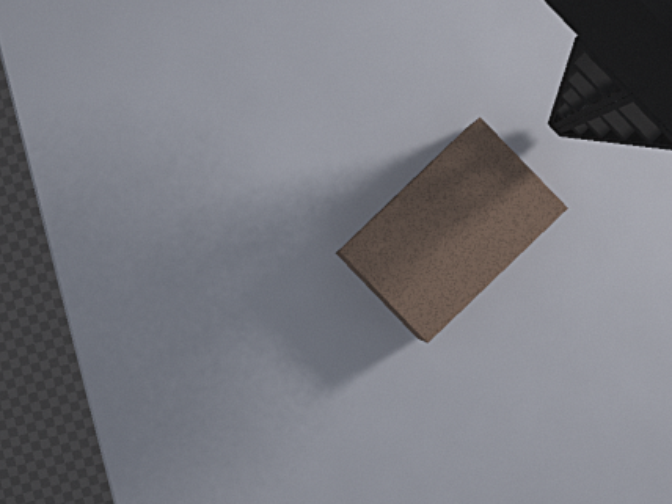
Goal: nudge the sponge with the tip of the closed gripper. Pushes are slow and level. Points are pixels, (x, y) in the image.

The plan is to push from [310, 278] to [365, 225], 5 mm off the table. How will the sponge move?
It slides, and turns clockwise by about 10° (seen from above).
